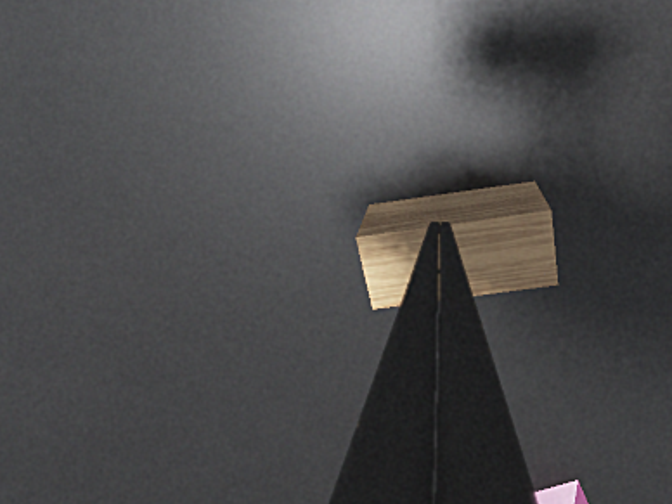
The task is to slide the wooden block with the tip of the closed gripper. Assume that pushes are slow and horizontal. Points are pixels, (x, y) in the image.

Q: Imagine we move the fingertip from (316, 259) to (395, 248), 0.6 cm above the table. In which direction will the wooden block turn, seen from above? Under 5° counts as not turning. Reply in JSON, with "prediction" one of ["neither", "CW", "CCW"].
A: {"prediction": "neither"}
